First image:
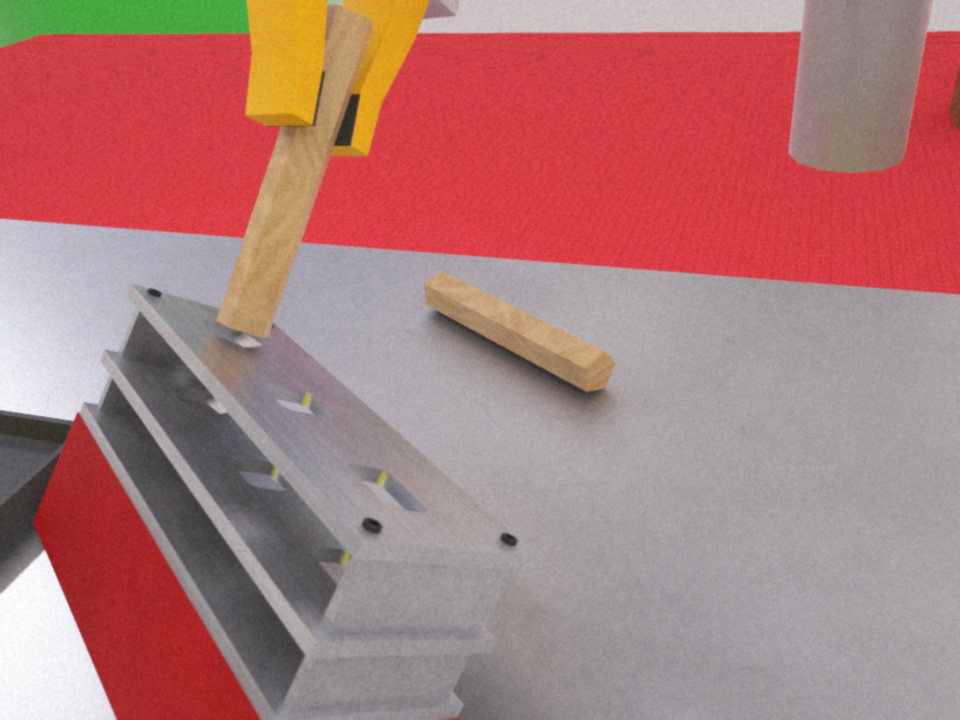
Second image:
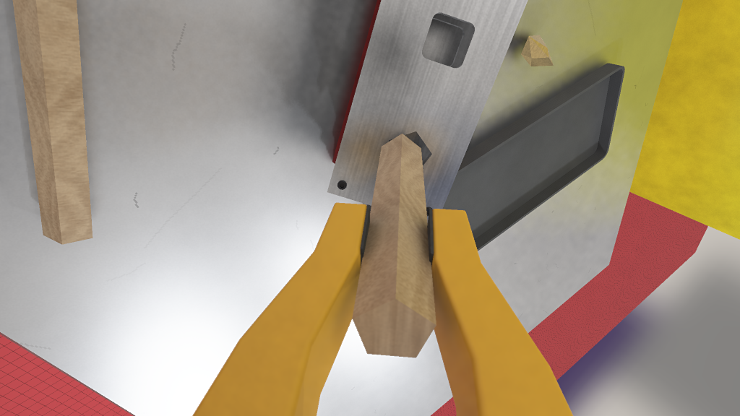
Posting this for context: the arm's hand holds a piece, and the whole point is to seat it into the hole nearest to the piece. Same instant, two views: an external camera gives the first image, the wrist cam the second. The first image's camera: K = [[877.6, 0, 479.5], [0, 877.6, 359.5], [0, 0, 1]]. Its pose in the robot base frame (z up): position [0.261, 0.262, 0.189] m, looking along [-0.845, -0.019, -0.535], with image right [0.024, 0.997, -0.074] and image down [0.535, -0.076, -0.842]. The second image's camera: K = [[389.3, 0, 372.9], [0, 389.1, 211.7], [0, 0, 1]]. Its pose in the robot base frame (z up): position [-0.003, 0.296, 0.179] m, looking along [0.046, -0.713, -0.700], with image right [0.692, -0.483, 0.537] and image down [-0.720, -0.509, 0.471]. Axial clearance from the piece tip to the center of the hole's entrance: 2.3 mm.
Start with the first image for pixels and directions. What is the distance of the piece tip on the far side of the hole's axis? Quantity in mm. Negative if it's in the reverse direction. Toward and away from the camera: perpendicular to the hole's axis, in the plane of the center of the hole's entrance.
+1.7
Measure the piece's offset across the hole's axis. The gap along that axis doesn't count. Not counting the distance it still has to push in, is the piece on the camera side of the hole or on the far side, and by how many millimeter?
On the far side, 1.7 mm.
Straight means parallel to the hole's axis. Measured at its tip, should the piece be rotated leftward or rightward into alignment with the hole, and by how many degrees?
Leftward, 4°
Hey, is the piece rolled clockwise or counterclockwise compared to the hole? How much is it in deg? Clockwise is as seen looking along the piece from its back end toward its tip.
counterclockwise, 15°
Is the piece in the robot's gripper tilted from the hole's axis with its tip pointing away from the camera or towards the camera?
towards
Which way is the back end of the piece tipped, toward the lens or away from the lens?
Away from the lens
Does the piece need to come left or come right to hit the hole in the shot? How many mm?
Left, 2.8 mm
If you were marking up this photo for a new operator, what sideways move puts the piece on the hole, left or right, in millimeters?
Left, 2.8 mm
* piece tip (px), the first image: (243, 329)
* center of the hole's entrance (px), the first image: (231, 334)
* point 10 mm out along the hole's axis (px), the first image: (244, 304)
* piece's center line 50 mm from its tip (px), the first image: (297, 172)
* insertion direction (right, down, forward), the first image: [-0.42, 0.89, 0.15]
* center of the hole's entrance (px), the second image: (408, 154)
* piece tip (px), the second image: (400, 153)
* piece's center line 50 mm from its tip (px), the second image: (398, 212)
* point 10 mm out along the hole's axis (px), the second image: (409, 159)
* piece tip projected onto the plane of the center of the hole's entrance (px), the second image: (400, 152)
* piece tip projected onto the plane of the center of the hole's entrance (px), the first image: (240, 336)
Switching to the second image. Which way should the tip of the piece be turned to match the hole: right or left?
Left
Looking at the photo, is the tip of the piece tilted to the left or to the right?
To the right.
